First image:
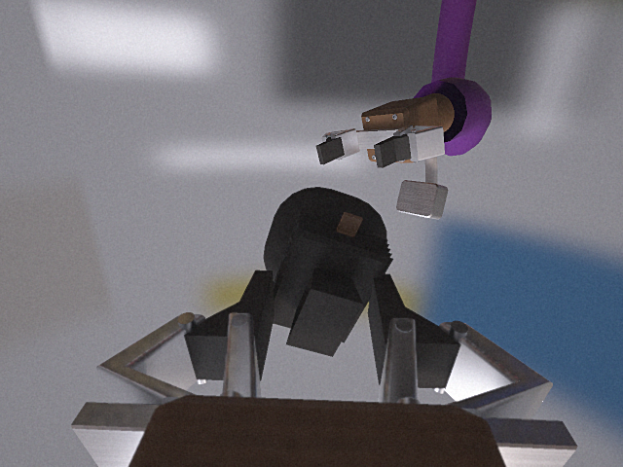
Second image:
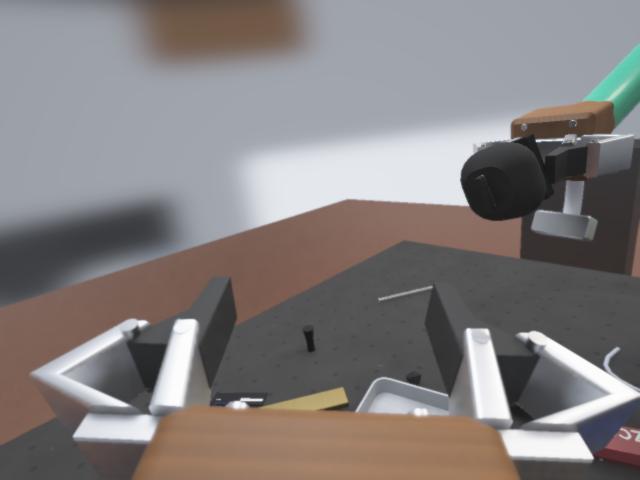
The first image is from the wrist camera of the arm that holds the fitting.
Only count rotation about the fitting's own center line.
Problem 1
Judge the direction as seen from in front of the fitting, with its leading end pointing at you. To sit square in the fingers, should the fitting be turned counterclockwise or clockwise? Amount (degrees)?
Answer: Clockwise, 19°
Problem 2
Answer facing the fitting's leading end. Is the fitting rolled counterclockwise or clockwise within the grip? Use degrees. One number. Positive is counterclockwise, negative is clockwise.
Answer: 19
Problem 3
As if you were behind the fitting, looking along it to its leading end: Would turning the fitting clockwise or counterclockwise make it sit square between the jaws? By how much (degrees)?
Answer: Counterclockwise, 19°
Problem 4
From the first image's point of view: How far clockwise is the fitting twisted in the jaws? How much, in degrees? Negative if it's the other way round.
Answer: 19
